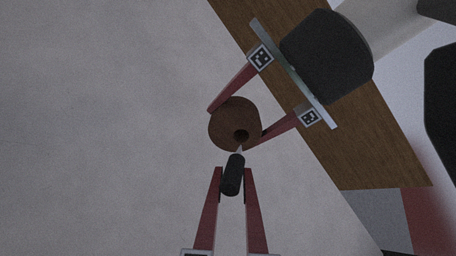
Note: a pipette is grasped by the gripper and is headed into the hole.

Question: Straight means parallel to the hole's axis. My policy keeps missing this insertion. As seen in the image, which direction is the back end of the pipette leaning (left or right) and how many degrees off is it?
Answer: Left, 9 degrees
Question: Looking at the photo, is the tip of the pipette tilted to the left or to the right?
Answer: To the right.
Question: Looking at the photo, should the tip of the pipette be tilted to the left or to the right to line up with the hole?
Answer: To the left.
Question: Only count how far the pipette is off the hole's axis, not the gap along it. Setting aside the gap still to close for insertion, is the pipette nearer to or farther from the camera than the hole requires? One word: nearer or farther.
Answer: farther
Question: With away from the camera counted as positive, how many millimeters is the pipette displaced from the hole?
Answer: 9.2 mm
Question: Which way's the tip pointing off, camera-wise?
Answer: Away from the camera.
